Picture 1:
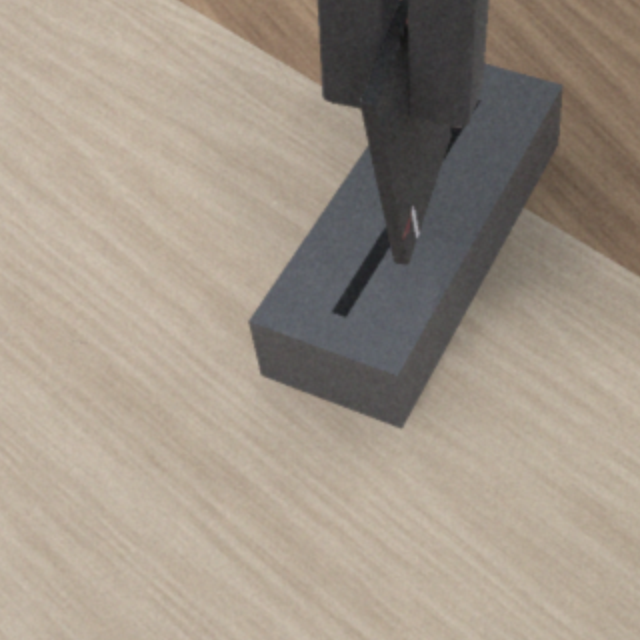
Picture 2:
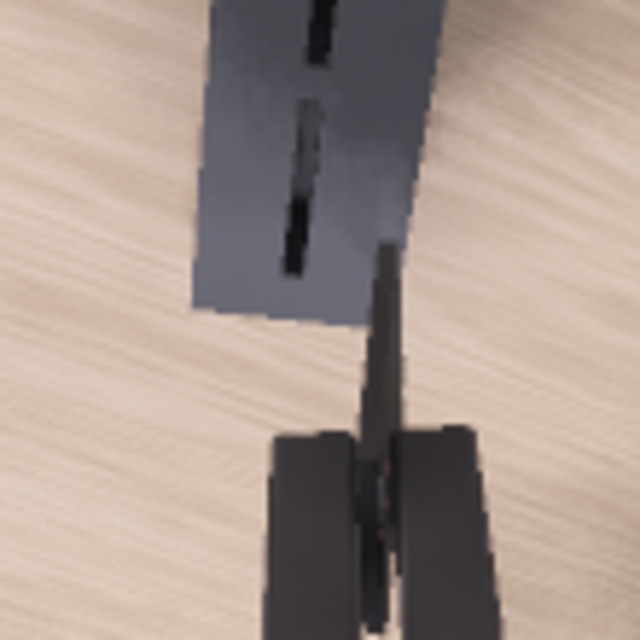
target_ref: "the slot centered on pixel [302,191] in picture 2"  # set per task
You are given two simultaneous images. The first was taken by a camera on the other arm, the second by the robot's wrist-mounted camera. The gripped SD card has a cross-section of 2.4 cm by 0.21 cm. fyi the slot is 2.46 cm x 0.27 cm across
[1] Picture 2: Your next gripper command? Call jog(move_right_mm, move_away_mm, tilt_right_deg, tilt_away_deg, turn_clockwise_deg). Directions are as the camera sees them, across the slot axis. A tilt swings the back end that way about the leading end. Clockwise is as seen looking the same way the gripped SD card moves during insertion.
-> jog(-10.9, -4.0, 3, -4, 10)
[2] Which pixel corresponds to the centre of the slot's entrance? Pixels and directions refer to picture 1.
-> (373, 259)
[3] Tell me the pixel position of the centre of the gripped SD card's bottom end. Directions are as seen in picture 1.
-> (423, 198)
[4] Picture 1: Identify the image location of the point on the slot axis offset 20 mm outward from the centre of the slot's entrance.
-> (364, 172)
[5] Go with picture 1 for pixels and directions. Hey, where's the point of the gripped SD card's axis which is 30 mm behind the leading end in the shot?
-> (397, 44)
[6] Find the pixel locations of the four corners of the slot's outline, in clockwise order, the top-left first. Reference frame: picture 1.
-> (398, 205), (413, 209), (346, 317), (330, 312)
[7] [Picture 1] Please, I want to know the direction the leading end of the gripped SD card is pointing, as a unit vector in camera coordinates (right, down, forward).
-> [0.12, 0.58, 0.80]
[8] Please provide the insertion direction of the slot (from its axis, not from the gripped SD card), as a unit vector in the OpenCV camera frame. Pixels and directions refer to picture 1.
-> [0.04, 0.63, 0.78]
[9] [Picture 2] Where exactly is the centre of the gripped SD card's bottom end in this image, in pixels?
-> (392, 331)
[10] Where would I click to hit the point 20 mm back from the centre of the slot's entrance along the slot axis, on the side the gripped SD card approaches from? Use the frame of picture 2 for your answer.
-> (292, 283)
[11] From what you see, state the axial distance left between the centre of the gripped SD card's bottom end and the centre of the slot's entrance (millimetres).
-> 22.2 mm
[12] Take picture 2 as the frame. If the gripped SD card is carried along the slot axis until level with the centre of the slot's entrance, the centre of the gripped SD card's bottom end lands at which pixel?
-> (391, 224)
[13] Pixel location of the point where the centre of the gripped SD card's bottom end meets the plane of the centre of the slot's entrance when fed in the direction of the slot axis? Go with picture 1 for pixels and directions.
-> (428, 295)
